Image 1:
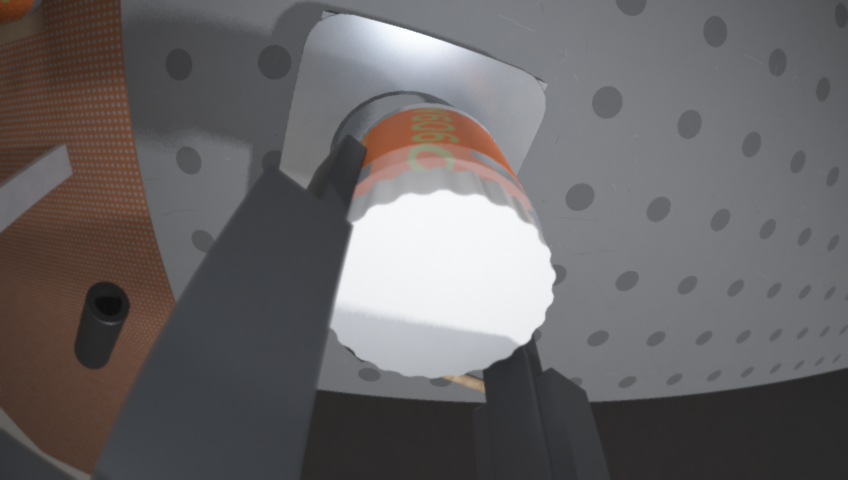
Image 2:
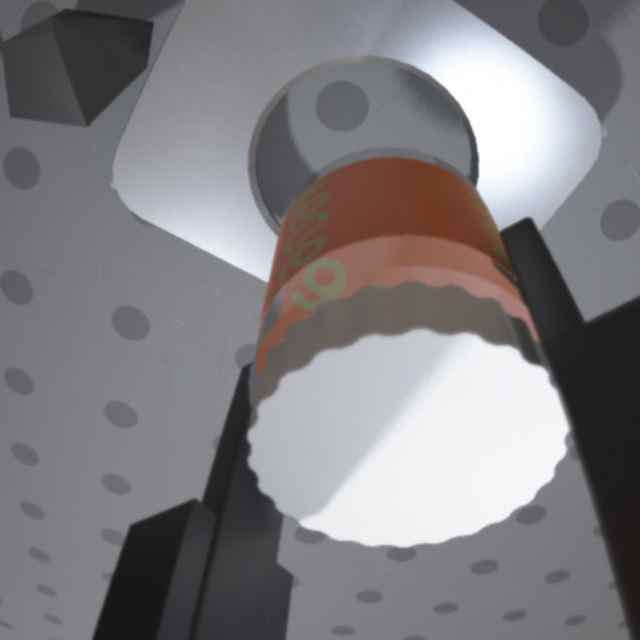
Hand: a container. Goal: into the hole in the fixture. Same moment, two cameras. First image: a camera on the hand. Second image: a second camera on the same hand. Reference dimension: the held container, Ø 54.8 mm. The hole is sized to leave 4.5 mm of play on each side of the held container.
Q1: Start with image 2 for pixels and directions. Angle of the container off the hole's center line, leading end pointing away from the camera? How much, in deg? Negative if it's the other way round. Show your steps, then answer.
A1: Leading end at (386, 246)
50 mm back along its center line: (401, 375)
If it were straight, that would be at (394, 367)
The difference has a component of 8.4 px away from the camera
At about 4.24 px/mm, that's 8.4 / 4.24 = 2.0 mm
Its back end leans asin(2.0 / 50) = 2° that way, so its leading end points toward the camera
Answer: -2

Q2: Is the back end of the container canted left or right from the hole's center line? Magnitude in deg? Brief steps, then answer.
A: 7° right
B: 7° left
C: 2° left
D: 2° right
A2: Leading end at (386, 246)
50 mm back along its center line: (401, 375)
If it were straight, that would be at (394, 367)
The difference has a component of 7.4 px right
At about 5.42 px/mm, that's 7.4 / 5.42 = 1.4 mm
Its back end leans asin(1.4 / 50) = 2° that way, so its leading end points left
Answer: D

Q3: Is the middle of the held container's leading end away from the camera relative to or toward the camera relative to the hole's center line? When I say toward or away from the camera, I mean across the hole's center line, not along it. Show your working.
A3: Image 2: leading end at (386, 246), hole at (363, 170)
Image 1: leading end at (426, 175), hole at (405, 166)
Let g be the gap along the axis, d the offset away from image 2's camera, and s the offset to the right in image 2
s ≈ 5.7 mm
In image 2 it looks 19.1 mm out along the axis: 0.32 g + 0.95 d - 0.05 s = 19.1
In image 1 it looks 2.3 mm out along the axis: 0.4 g - 0.35 d - 0.85 s = 2.3
Solving: g = 27.6 mm, d = 11.1 mm
Answer: away
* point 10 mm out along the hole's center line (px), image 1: (404, 176)
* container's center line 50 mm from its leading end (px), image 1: (433, 249)
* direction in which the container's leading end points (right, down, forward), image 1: [-0.03, -0.52, 0.85]
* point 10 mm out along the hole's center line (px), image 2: (363, 182)
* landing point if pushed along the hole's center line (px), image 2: (383, 205)
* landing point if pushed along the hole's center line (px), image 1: (426, 148)

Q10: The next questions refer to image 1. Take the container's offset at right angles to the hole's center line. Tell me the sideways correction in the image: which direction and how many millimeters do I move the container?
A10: Left, 8.6 mm
